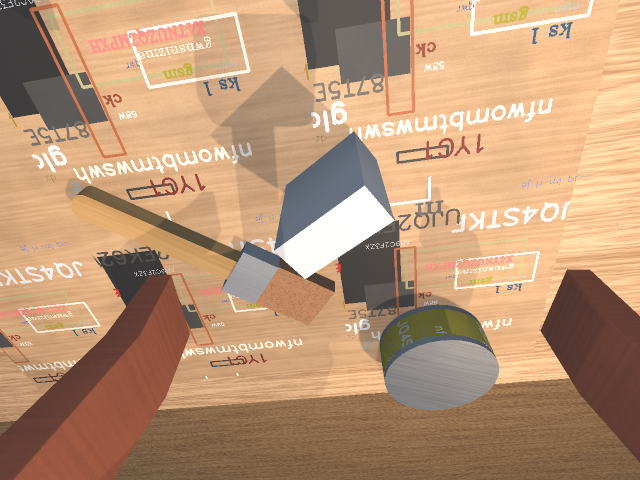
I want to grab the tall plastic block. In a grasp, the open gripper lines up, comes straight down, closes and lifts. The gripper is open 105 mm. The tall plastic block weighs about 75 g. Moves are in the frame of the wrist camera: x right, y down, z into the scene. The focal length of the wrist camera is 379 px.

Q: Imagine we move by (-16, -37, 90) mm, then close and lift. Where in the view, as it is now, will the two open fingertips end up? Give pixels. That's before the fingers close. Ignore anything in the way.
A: (213, 206) and (415, 203)

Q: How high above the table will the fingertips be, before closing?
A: 42 mm

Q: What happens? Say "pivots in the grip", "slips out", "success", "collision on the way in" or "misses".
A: success
